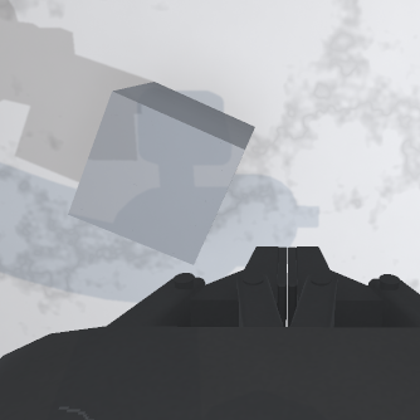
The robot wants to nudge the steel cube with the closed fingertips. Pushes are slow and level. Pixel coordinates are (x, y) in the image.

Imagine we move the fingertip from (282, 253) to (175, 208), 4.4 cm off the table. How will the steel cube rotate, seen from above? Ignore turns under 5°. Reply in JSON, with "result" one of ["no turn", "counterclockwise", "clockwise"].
{"result": "clockwise"}
